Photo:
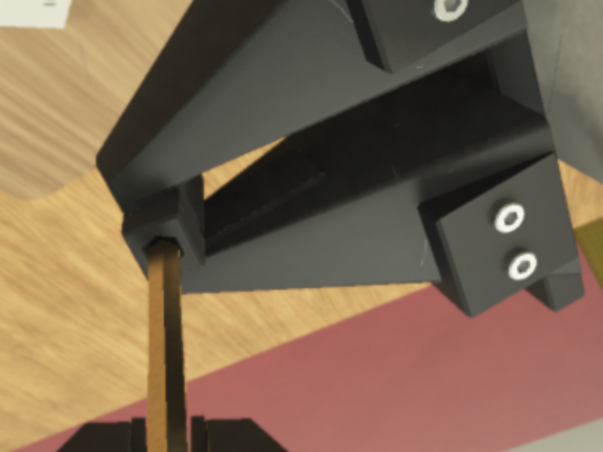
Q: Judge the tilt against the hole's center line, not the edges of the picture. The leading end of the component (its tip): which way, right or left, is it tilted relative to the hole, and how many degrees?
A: Left, 2°
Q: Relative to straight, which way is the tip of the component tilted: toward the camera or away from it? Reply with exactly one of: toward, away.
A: away
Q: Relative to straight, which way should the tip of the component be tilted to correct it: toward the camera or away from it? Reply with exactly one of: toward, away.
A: toward
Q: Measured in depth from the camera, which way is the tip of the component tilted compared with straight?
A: Away from the camera
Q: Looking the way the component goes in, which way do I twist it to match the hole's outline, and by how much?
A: Counterclockwise, 18°
